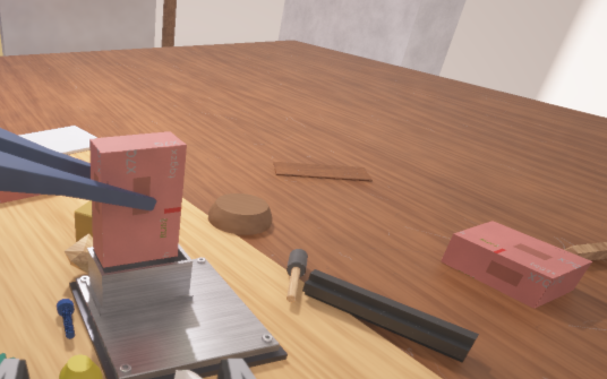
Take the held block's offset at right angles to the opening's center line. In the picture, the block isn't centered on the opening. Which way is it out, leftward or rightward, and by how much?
Leftward, 3 mm

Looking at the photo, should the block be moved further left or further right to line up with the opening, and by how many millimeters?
Further right, 3 mm
